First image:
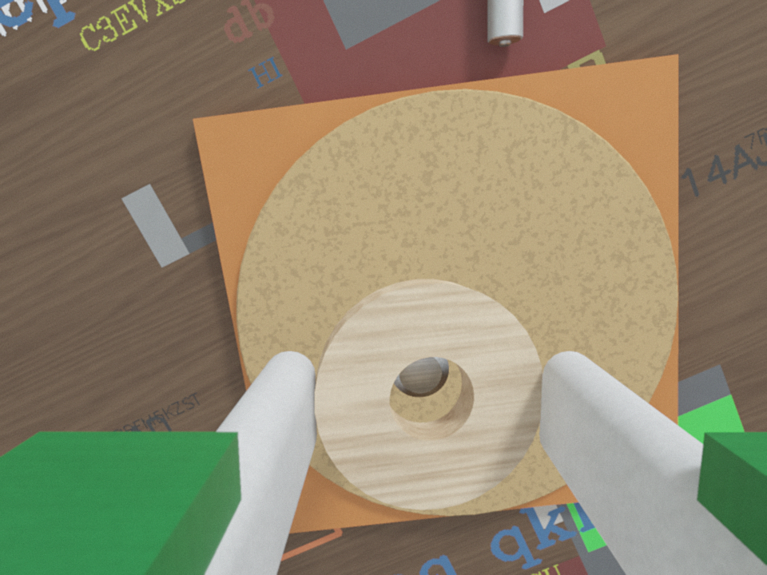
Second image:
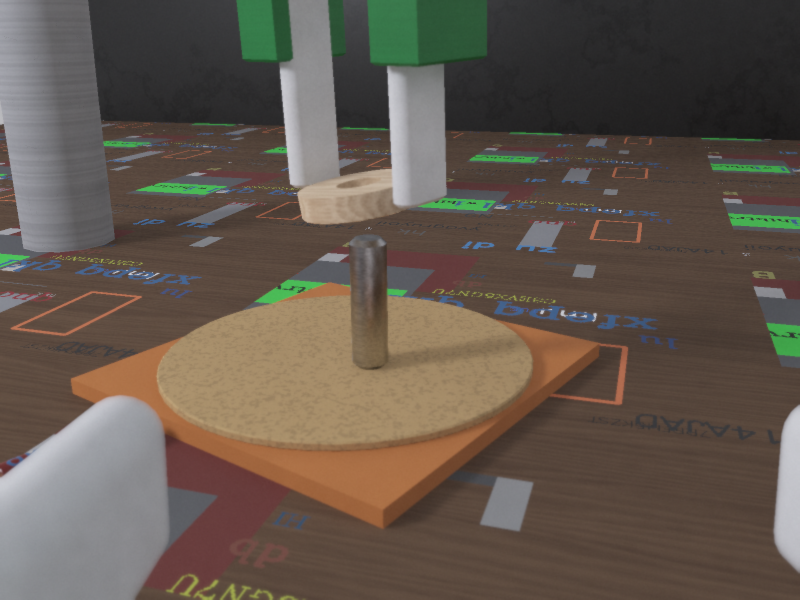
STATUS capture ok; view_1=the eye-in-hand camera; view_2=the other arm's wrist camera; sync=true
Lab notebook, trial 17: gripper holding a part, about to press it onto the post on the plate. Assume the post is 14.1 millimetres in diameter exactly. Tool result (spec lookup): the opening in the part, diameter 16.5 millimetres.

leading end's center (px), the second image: (363,207)
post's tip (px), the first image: (420,373)
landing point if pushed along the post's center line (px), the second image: (363,238)
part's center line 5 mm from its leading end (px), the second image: (360,194)
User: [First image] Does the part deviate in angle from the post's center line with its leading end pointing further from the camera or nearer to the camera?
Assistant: further
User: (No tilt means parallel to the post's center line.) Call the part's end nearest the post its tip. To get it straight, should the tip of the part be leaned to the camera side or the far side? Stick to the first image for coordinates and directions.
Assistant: Lean it 5° to the camera side.
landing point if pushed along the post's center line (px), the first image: (419,364)
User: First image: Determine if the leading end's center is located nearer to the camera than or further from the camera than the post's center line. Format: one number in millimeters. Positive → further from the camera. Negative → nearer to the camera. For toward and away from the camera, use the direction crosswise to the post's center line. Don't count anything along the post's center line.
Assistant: -2
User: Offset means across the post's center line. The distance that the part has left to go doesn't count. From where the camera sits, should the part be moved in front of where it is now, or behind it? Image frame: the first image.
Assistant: behind
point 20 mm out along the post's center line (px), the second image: (366,184)
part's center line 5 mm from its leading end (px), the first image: (428,392)
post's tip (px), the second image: (367,237)
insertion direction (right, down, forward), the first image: [0.00, -0.21, 0.98]
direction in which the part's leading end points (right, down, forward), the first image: [-0.11, -0.10, 0.99]
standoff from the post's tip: 12 mm
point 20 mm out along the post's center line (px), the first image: (427,412)
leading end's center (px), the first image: (423,384)
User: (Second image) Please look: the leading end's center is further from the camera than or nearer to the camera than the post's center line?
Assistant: nearer
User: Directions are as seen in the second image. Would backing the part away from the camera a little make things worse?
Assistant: No
